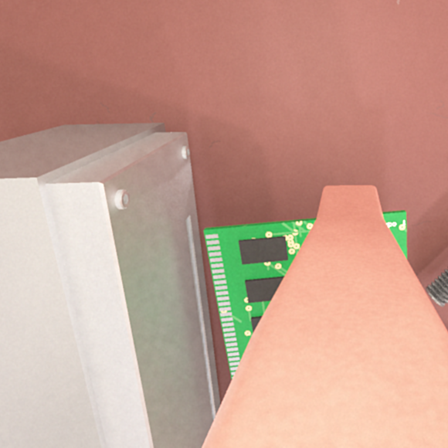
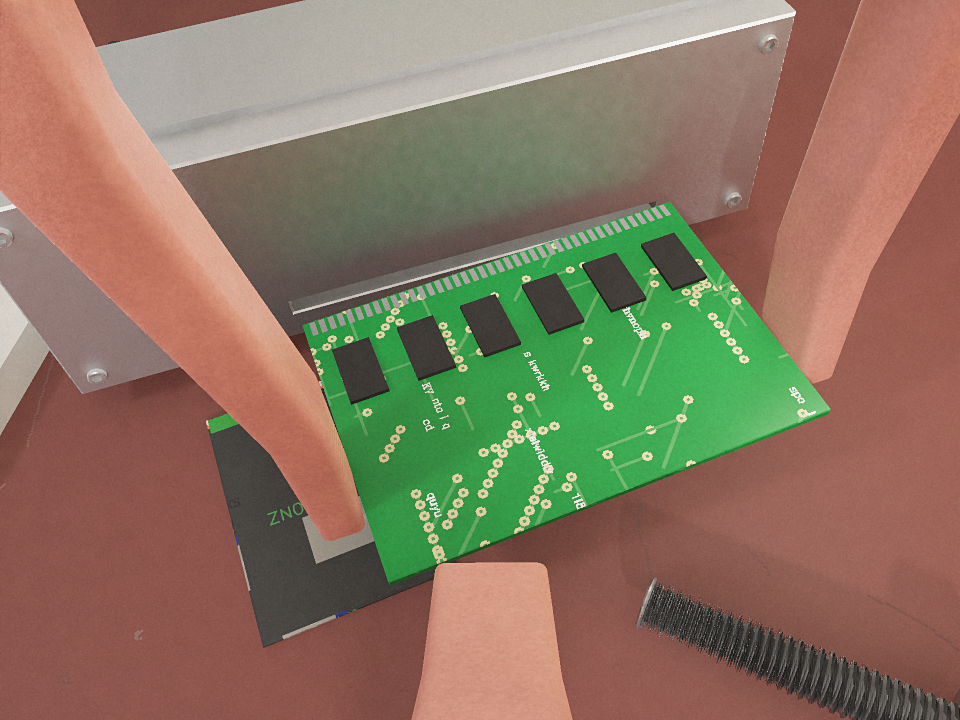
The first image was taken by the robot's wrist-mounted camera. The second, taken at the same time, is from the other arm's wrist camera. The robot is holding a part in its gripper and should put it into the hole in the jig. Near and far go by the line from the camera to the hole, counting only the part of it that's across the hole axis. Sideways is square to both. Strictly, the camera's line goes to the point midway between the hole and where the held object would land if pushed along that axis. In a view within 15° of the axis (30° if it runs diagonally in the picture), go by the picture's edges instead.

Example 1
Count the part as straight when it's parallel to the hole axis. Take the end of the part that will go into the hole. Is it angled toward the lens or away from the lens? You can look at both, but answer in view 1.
Away from the lens
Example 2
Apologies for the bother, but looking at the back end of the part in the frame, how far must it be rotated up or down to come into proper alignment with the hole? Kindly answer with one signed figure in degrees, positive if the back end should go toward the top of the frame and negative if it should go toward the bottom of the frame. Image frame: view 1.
-2.2°
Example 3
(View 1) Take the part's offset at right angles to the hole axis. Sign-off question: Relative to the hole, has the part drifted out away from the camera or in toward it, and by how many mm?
In toward the camera, 5 mm
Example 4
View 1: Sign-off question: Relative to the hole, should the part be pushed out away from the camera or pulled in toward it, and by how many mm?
Out away from the camera, 5 mm
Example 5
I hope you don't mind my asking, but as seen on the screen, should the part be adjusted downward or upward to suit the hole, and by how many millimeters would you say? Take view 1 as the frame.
Upward, 4 mm
